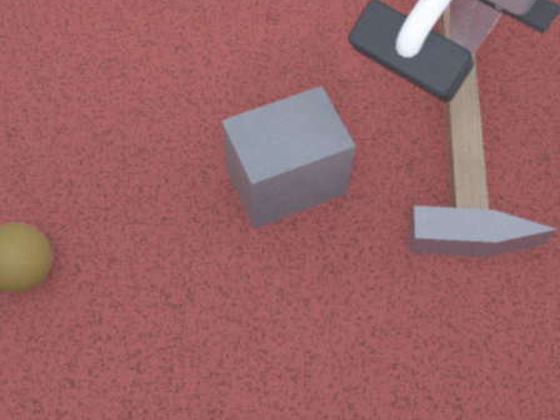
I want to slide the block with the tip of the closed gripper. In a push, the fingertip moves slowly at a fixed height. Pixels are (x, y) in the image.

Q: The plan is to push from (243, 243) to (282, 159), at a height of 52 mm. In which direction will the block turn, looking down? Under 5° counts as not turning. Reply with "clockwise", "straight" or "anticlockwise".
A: clockwise
